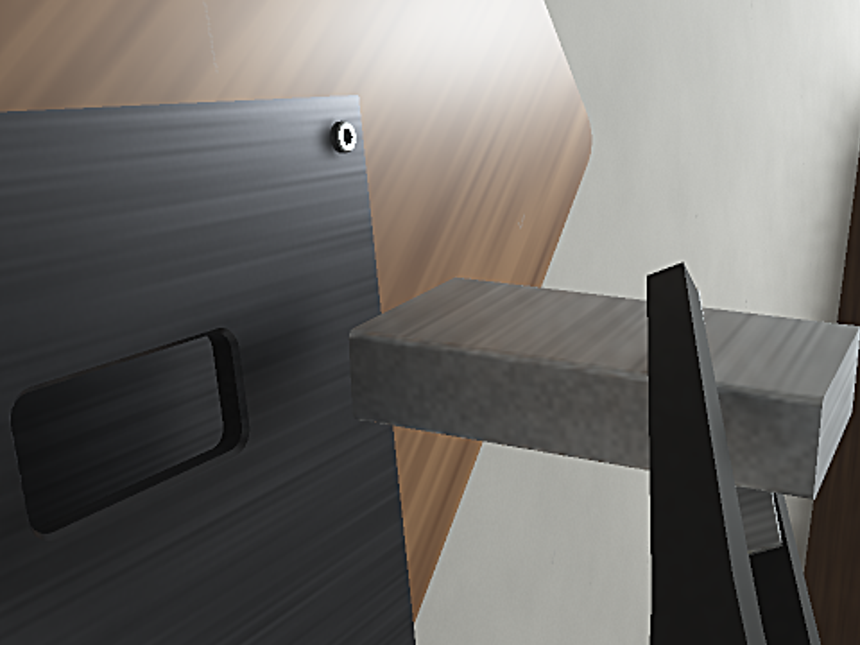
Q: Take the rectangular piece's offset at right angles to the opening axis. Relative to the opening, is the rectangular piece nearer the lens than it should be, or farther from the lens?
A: Farther
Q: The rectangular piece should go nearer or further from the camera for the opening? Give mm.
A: Nearer, 32.7 mm.
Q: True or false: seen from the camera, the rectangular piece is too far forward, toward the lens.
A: False
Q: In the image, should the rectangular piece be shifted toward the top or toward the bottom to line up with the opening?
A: Toward the bottom
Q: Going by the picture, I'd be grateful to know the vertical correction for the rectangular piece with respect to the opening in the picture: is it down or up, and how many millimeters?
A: Down, 11.4 mm
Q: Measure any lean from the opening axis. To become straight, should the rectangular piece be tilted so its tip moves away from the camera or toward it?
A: It should be tilted so its tip moves away from the camera.
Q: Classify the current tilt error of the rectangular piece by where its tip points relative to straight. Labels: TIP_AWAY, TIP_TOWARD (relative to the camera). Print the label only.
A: TIP_TOWARD
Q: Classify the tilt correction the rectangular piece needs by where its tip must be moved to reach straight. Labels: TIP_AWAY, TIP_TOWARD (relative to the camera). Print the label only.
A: TIP_AWAY
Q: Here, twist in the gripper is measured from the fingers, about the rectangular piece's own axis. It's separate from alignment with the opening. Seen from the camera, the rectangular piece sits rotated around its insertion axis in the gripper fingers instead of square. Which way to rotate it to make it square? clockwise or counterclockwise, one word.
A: counterclockwise
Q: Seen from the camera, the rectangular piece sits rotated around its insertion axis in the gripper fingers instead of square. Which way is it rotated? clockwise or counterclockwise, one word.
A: clockwise
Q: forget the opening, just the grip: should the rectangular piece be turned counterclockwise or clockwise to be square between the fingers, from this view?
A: counterclockwise
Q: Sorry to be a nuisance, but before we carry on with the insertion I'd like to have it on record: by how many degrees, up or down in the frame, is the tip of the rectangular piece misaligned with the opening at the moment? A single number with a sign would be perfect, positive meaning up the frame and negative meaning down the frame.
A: +5°
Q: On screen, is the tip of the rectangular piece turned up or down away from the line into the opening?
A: up
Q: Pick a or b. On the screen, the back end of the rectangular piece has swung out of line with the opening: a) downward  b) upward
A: a
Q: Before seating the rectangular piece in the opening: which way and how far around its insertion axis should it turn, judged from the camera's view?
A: clockwise 3°
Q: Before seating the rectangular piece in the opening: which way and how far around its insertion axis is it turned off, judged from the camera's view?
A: counterclockwise 3°
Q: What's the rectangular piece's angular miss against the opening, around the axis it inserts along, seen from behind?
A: 3 degrees counterclockwise
